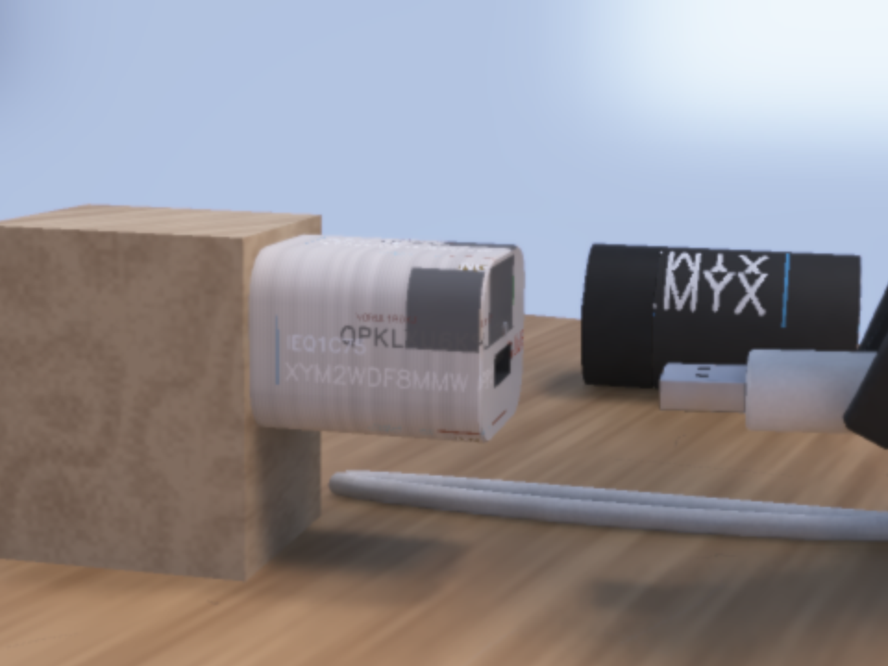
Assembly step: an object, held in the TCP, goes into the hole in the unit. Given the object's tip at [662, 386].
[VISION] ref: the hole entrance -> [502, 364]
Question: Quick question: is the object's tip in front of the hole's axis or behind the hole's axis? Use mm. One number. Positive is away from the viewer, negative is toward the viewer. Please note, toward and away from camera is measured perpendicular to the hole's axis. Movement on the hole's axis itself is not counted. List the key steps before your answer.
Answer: Tip at [662, 386], hole at [502, 364]
Gap along the axis ≈ 23.7 mm
Pushed straight in, it lands at [499, 375]
Its miss has a component of 2.6 px toward the viewer
Scale that way ≈ 1.32 px/mm
Offset = 2.6 / 1.32 = 2.0 mm
Answer: -2.0
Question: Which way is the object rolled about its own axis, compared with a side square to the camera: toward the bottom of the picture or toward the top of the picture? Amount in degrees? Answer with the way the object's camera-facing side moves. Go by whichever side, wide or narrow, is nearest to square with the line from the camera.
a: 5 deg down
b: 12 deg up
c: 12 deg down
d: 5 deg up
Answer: c
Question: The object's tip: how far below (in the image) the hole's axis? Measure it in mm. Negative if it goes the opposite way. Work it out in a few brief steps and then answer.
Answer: Tip at [662, 386], hole at [502, 364]
Gap along the axis ≈ 23.7 mm
Pushed straight in, it lands at [499, 375]
Its miss has a component of 11.3 px toward the bottom of the picture
Scale that way ≈ 6.85 px/mm
Offset = 11.3 / 6.85 = 1.6 mm
Answer: +1.6
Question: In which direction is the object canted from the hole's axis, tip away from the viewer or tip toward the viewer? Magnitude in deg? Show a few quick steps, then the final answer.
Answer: If it were straight, the object would be seen about 85° from end-on
It's seen about 86° from end-on
Its back end leans 86 - 85 = 1° away from the viewer, so its tip points toward the viewer
Answer: toward, 1 deg
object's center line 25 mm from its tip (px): [841, 391]
